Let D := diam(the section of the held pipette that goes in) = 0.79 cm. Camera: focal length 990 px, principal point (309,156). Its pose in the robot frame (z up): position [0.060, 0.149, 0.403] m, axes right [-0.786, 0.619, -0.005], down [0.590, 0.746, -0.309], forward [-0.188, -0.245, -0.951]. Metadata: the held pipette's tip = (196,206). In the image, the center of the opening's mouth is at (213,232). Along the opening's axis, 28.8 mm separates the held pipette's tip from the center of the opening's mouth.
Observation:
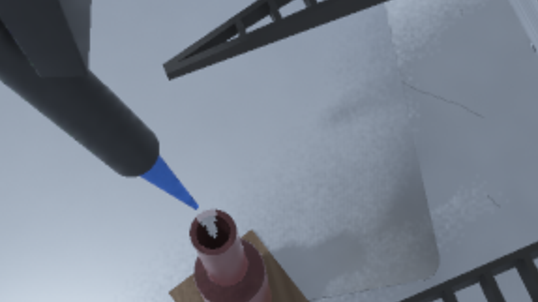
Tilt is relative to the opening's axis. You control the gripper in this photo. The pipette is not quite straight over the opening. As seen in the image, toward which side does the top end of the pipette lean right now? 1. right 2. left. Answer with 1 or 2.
2
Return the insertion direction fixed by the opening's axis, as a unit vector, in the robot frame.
[0.00, 0.00, -1.00]
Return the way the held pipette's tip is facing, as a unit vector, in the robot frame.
[-0.14, 0.10, -0.99]
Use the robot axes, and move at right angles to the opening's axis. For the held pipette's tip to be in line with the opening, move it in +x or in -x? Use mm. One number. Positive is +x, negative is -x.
-1.4
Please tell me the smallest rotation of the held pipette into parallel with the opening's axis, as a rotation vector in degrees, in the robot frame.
[-6, -8, 0]
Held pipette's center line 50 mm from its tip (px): (130,148)
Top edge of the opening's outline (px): (213,215)
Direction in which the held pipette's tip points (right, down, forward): [0.18, 0.30, 0.94]
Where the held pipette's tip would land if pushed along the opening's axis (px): (207,232)
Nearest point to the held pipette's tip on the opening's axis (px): (202,206)
